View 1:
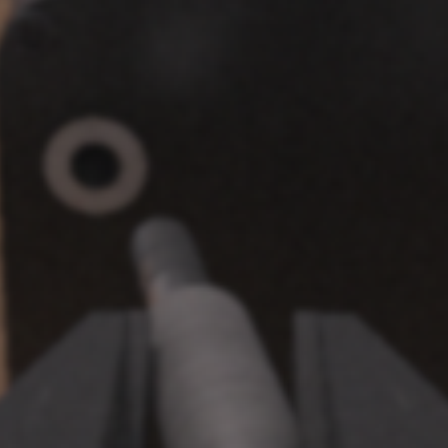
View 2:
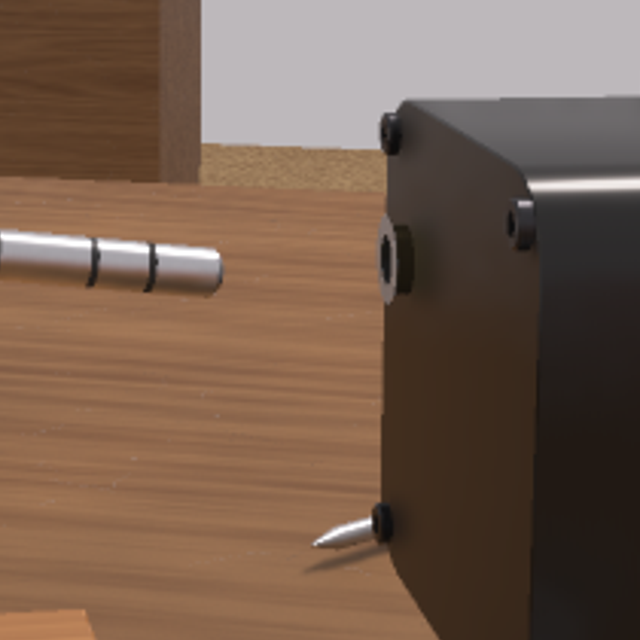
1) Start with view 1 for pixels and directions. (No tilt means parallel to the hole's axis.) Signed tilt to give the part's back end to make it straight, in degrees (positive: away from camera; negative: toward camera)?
+9°
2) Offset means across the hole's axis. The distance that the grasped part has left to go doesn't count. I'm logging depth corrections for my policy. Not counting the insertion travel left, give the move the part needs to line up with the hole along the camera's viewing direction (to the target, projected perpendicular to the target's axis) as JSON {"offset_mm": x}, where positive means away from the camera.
{"offset_mm": 1.9}
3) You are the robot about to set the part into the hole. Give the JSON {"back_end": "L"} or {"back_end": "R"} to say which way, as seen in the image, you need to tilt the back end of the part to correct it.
{"back_end": "L"}
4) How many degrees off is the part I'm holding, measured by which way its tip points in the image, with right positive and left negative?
-7°
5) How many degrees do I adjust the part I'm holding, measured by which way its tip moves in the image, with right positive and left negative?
7°
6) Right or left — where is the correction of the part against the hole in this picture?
Left
